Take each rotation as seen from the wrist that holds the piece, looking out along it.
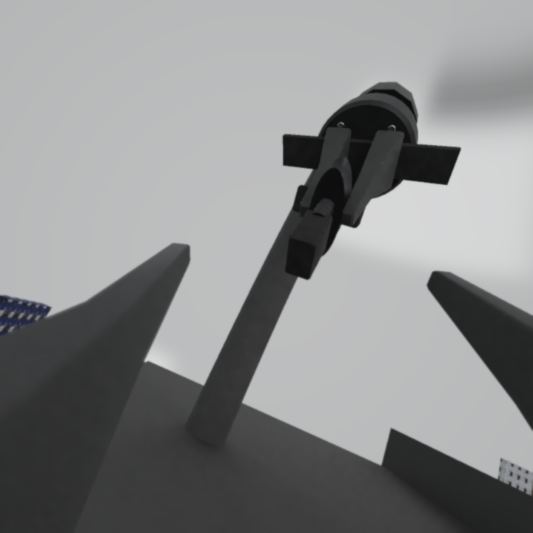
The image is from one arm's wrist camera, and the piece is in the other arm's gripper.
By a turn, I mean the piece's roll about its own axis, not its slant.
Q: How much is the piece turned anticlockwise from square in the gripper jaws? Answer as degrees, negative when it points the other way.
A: 6.0
